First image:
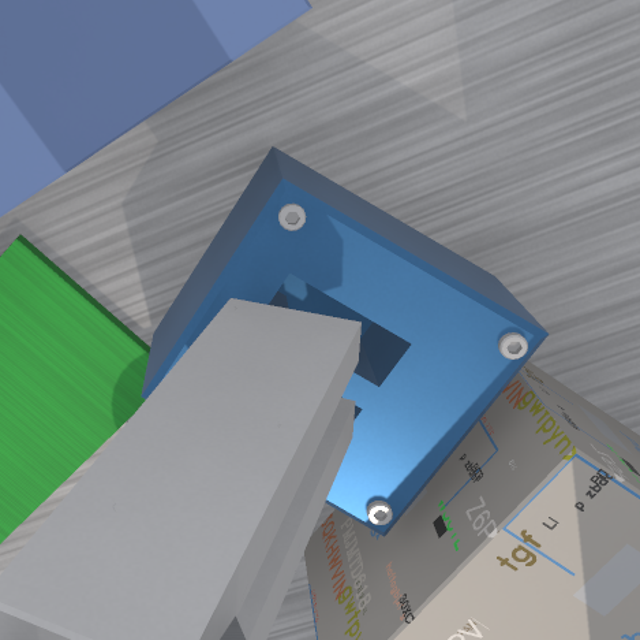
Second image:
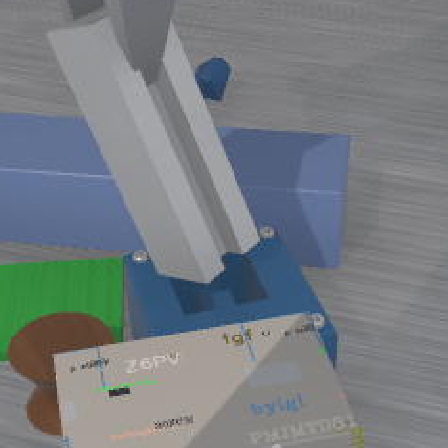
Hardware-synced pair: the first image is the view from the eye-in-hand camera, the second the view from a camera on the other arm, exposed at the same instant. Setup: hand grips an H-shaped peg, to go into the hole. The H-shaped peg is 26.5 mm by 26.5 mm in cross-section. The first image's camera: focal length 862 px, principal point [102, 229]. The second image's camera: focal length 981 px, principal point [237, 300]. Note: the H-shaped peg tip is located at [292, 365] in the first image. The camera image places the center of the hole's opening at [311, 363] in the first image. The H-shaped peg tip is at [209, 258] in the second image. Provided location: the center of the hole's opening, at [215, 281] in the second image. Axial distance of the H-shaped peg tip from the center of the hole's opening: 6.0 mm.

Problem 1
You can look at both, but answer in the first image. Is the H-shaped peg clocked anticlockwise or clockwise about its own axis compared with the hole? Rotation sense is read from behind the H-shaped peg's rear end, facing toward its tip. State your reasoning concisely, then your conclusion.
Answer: Across its tip, its midline runs from [233, 353] to [354, 379]
Matched to the hole, that would run from [241, 328] to [344, 404]
So it's rolled about 30° anticlockwise
Answer: Anticlockwise
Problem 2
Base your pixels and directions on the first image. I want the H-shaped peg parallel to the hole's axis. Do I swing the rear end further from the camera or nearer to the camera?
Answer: Nearer
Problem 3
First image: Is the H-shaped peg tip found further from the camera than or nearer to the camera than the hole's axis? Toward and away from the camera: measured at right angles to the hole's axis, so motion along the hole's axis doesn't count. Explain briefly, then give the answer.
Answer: The first image: tip at [292, 365], hole at [311, 363]
The second image: tip at [209, 258], hole at [215, 281]
Let g be the gap along the axis, d the offset away from the first image's camera, and s the offset to the right in the first image
s ≈ -3.9 mm
In the first image it looks -0.4 mm out along the axis: 0.42 g + 0.91 d + 0.02 s = -0.4
In the second image it looks 7.7 mm out along the axis: 0.79 g - 0.52 d - 0.33 s = 7.7
Solving: g = 6.0 mm, d = -3.1 mm
Answer: Nearer
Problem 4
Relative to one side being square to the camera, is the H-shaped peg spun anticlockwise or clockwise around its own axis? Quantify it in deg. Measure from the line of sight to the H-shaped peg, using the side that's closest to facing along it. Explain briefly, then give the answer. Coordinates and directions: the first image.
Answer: Across its tip, its midline runs from [233, 353] to [354, 379]
Square to the camera, that would run from [238, 333] to [347, 399]
So it's rolled about 24° anticlockwise
Answer: Anticlockwise, 24°
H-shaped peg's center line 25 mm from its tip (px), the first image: [252, 432]
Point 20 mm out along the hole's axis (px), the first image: [321, 408]
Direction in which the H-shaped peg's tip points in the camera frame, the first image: [0.47, -0.35, 0.81]
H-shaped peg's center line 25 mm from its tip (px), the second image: [181, 195]
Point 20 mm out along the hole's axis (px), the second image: [213, 232]
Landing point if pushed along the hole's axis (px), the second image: [210, 272]
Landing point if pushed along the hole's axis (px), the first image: [290, 353]
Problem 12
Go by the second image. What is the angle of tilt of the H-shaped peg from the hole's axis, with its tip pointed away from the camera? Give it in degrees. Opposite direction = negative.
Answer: -11
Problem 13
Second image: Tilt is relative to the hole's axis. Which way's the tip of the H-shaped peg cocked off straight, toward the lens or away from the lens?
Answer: Toward
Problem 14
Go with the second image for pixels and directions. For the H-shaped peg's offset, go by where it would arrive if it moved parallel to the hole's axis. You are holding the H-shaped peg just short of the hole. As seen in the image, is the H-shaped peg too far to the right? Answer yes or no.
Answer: No
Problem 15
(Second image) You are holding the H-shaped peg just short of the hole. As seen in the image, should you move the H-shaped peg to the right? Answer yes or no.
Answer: Yes
